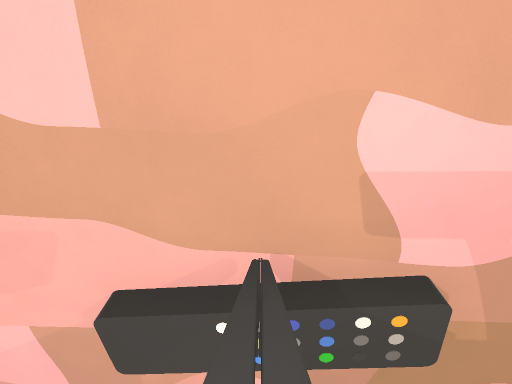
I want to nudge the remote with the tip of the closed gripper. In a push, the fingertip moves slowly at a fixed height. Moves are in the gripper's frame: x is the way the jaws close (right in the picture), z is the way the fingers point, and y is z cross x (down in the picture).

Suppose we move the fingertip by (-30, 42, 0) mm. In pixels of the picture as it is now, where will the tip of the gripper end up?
(198, 330)

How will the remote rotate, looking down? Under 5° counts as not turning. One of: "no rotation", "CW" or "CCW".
CCW

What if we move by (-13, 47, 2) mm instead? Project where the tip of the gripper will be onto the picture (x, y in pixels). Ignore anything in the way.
(233, 332)

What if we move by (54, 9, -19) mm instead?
(401, 321)

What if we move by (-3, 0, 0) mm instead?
(254, 265)
